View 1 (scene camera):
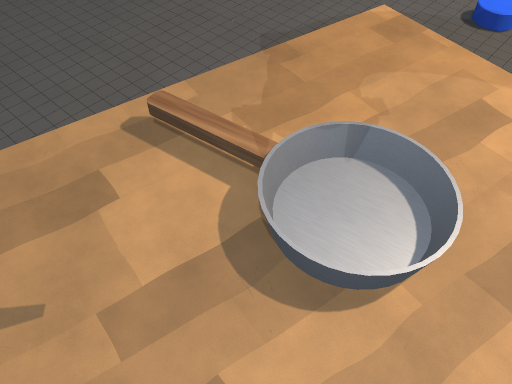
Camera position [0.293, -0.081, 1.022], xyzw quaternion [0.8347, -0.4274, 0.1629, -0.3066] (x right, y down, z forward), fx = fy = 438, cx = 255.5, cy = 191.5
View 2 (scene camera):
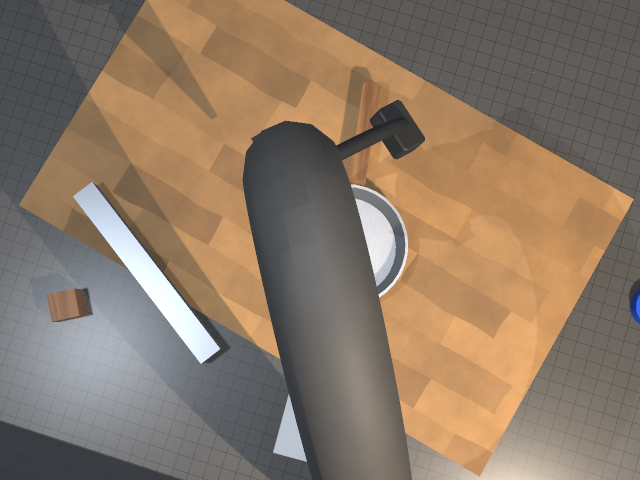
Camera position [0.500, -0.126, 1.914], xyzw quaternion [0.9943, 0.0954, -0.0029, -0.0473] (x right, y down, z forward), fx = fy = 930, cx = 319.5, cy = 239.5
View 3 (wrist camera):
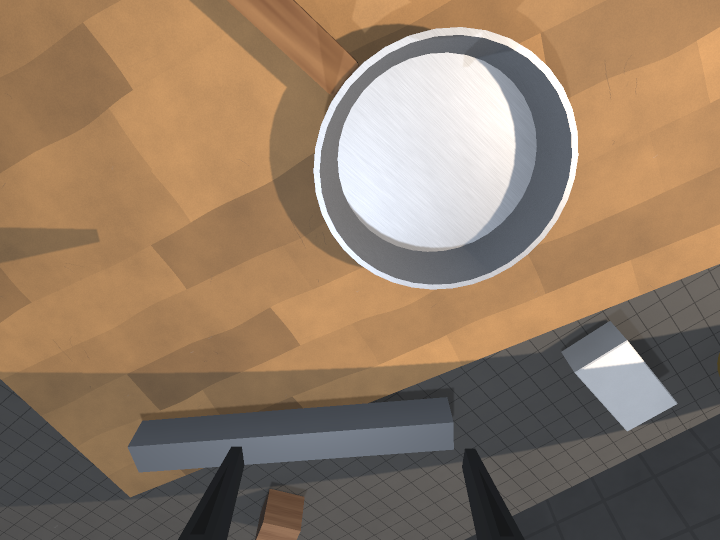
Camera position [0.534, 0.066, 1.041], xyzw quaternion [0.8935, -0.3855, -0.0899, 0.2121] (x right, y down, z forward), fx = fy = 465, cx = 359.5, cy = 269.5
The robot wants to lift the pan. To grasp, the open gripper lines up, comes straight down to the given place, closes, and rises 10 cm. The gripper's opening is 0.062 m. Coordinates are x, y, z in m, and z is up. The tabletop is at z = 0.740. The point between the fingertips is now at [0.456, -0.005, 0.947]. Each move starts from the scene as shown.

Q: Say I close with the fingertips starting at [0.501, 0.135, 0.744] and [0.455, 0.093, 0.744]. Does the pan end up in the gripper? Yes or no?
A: No

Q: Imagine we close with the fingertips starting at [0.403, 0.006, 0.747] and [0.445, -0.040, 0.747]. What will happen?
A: A finger hits the pan on the way in.

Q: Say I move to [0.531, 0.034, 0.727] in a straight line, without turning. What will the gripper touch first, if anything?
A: The pan

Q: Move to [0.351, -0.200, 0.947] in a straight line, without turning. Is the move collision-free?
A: Yes
